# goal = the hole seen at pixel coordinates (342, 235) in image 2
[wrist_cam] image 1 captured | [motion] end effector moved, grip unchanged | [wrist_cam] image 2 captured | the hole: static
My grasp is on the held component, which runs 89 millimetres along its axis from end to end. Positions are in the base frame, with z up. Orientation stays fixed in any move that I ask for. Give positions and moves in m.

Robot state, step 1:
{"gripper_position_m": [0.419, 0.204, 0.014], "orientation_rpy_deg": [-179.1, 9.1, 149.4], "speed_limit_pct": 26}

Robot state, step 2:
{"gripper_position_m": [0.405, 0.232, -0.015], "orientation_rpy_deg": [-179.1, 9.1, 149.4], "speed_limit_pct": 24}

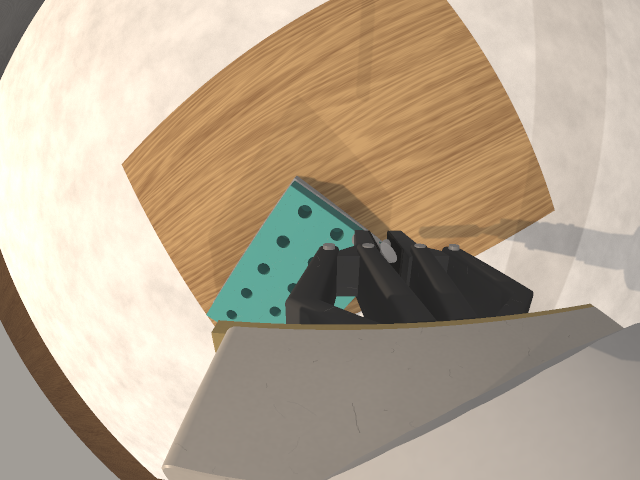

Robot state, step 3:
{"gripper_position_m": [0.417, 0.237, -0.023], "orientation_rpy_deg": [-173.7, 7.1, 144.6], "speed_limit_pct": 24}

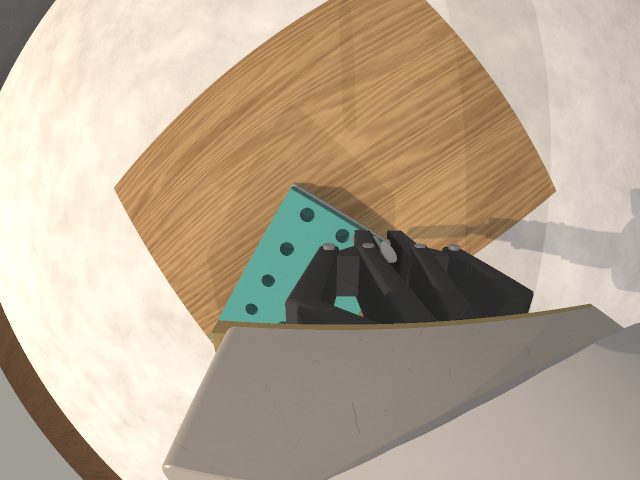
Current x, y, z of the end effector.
[0.417, 0.237, -0.023]

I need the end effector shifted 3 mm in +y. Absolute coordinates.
[0.417, 0.240, -0.023]
